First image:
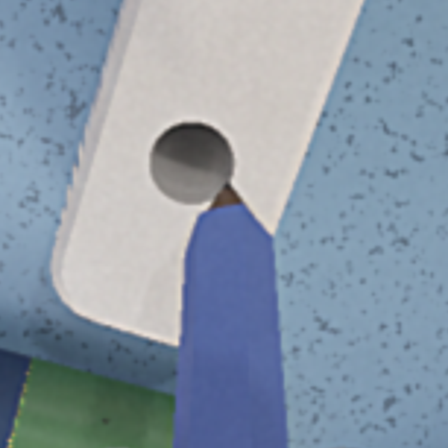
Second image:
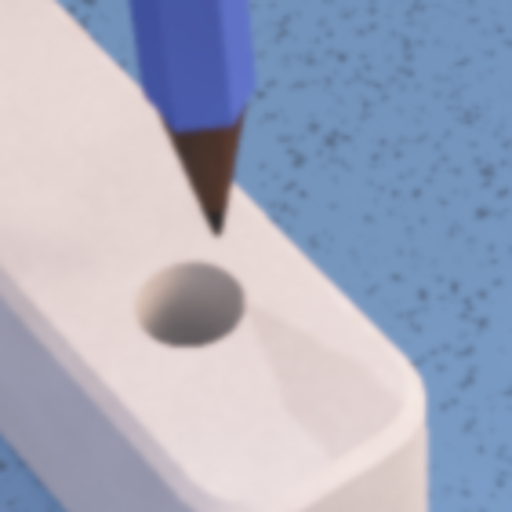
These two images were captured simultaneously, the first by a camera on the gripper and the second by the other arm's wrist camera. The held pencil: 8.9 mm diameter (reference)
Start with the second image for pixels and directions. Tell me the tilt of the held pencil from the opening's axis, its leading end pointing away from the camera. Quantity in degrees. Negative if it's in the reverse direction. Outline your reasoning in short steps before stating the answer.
If it were straight, the held pencil would be seen about 43° from end-on
It's seen about 43° from end-on
Its rear end leans 43 - 43 = 0°
Answer: 0
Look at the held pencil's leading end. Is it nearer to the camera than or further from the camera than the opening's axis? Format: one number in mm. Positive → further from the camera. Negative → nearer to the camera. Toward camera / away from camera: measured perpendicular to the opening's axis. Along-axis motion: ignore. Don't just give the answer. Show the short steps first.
The second image: leading end at [217, 232], opening at [190, 304]
The first image: leading end at [228, 186], opening at [191, 163]
Let g be the gap along the axis, d the offset away from the second image's camera, and s the offset to the right in the second image
s ≈ 3.1 mm
In the second image it looks 5.5 mm out along the axis: 0.66 g + 0.75 d - 0.01 s = 5.5
In the first image it looks 2.2 mm out along the axis: 0.34 g - 0.67 d + 0.66 s = 2.2
Solving: g = 5.5 mm, d = 2.6 mm
Answer: 2.6
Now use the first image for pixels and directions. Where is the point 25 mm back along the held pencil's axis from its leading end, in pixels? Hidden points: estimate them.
[228, 282]
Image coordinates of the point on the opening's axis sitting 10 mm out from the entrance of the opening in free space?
[190, 196]
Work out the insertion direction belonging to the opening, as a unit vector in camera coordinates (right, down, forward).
[0.02, -0.55, 0.84]
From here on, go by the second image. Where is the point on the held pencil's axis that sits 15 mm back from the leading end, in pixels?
[201, 100]
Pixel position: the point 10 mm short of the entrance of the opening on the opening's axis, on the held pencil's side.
[178, 222]
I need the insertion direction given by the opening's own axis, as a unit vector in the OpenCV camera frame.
[0.01, 0.51, 0.86]
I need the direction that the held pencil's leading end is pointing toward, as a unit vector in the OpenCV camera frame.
[0.01, 0.51, 0.86]
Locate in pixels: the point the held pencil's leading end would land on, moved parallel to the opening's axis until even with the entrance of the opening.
[223, 277]
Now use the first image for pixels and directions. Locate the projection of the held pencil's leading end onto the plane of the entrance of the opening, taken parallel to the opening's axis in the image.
[227, 169]
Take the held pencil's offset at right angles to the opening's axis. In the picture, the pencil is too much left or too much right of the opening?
Too much right
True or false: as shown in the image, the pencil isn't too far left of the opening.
True
